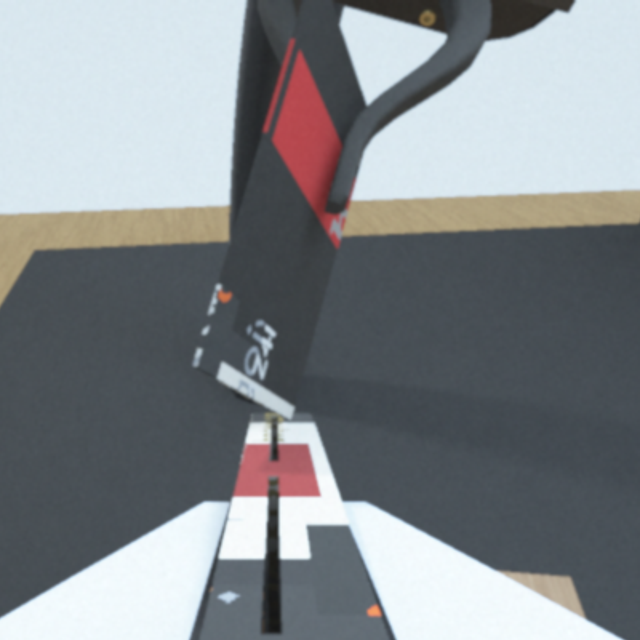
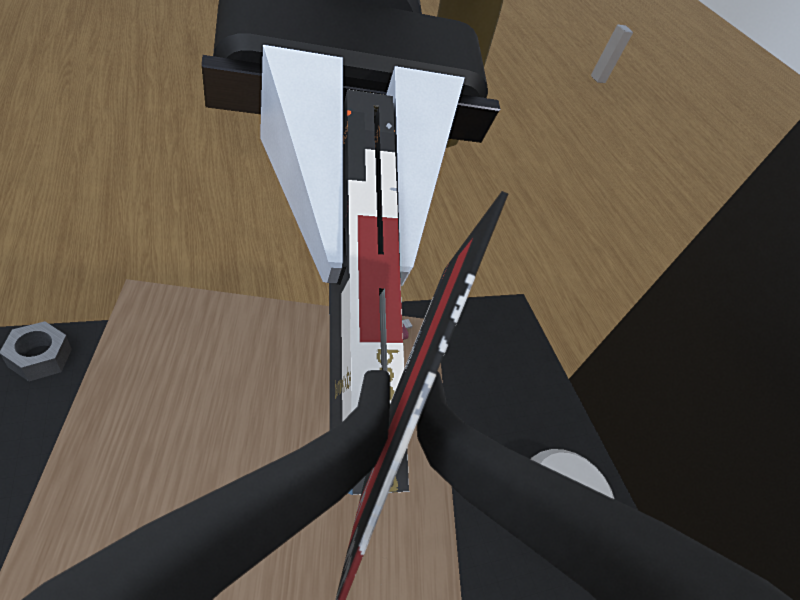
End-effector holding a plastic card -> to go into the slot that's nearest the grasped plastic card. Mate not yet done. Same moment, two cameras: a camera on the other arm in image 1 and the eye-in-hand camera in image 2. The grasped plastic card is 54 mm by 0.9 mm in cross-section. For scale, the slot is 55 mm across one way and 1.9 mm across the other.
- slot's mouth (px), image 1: (274, 434)
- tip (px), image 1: (249, 398)
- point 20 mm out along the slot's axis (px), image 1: (274, 346)
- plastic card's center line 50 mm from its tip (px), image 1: (309, 190)
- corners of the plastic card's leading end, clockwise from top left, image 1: (195, 368), (200, 369), (288, 419), (285, 418)
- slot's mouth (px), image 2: (384, 377)
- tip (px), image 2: (410, 357)
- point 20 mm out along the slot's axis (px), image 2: (402, 365)
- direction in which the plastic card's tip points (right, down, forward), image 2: [0.01, 0.04, 1.00]
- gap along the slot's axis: 8.9 mm
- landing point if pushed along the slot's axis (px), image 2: (401, 363)
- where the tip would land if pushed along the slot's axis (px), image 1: (250, 438)

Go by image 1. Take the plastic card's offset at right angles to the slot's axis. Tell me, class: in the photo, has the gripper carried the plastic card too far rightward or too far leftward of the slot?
It has carried it too far leftward.

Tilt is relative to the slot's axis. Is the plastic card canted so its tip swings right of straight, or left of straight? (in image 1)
Left

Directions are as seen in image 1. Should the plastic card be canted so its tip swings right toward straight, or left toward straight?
Right

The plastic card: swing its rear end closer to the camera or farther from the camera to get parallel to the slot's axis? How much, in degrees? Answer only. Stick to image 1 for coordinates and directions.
closer, 14°

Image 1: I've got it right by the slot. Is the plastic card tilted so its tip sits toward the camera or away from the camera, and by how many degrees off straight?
Tip toward the camera, 14°

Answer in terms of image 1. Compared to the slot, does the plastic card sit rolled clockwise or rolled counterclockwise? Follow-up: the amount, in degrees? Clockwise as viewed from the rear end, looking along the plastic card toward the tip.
clockwise, 22°

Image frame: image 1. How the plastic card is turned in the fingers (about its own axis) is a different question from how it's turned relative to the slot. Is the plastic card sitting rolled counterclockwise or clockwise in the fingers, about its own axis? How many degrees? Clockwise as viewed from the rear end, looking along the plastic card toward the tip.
clockwise, 22°

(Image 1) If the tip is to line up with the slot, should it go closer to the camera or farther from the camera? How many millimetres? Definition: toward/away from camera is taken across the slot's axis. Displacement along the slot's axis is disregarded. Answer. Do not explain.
farther, 4.0 mm

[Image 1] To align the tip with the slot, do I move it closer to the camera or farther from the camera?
farther

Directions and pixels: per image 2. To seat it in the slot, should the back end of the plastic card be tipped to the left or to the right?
right

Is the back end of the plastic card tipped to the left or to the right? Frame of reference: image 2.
left
